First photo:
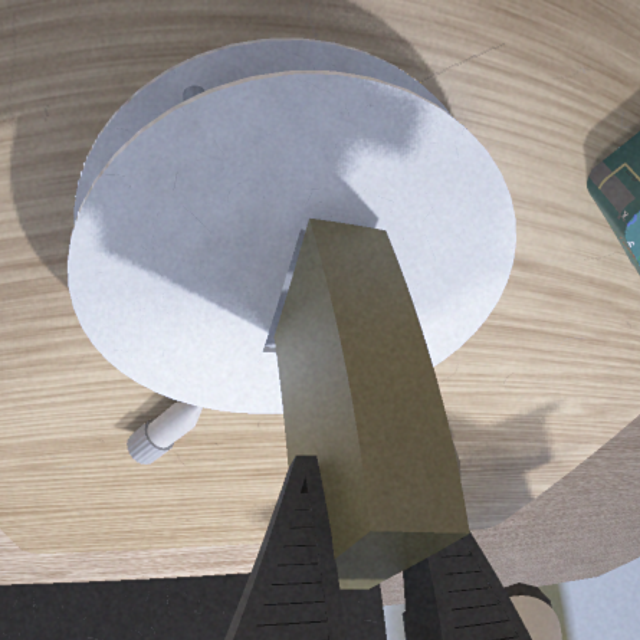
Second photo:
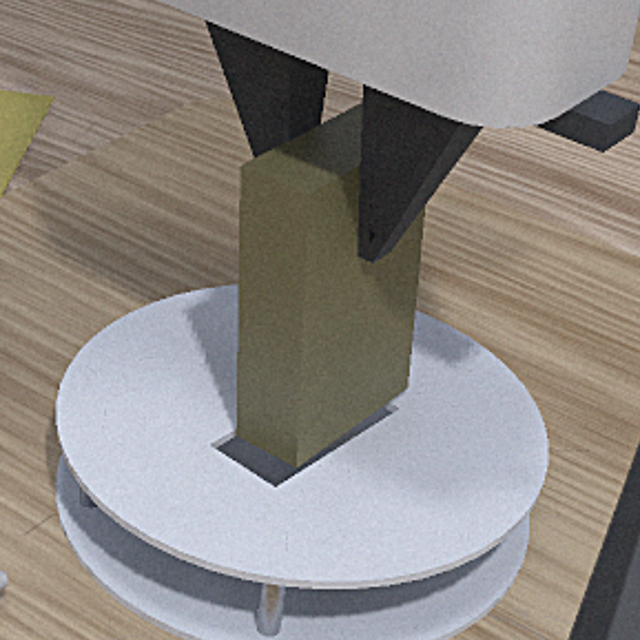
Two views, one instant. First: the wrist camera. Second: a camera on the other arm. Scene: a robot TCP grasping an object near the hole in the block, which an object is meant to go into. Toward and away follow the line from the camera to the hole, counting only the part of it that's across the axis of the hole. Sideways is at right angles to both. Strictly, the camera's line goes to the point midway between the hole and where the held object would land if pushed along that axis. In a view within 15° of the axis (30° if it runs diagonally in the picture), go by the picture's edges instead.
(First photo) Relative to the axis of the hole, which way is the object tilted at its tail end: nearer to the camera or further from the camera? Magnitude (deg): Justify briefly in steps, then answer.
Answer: Leading end at (325,287)
50 mm back along its center line: (361,486)
If it were straight, that would be at (378,483)
The difference has a component of 0.6 px further from the camera
At about 2.04 px/mm, that's 0.6 / 2.04 = 0.3 mm
Its tail end leans asin(0.3 / 50) = 0° that way
Final answer: 0°
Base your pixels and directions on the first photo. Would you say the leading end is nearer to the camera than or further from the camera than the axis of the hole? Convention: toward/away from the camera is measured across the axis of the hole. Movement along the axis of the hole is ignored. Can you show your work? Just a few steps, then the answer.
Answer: The first photo: leading end at (325,287), hole at (317,300)
The second photo: leading end at (323,411), hole at (306,426)
Let g be the gap along the axis, d the offset away from the first photo's camera, and s the offset to the right in the first photo
s ≈ 2.7 mm
In the first photo it looks -2.5 mm out along the axis: 0.74 g + 0.68 d - 0.01 s = -2.5
In the second photo it looks 3.8 mm out along the axis: 0.8 g - 0.59 d - 0.08 s = 3.8
Solving: g = 1.3 mm, d = -5.0 mm
Final answer: nearer
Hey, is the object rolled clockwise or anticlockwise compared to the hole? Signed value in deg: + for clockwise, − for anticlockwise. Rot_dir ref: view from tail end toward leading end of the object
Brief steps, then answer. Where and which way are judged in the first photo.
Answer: Across its leading end, its midline runs from (290,284) to (358,292)
Matched to the hole, that would run from (290,283) to (358,293)
So it's rolled about 2° anticlockwise
Final answer: -2
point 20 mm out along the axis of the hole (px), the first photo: (336,365)
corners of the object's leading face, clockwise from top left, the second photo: (236,435), (348,359), (408,388), (296,468)
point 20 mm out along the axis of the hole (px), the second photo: (316,351)
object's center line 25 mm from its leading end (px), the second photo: (329,316)
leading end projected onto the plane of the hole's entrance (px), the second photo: (323,416)
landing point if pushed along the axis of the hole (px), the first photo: (323,284)
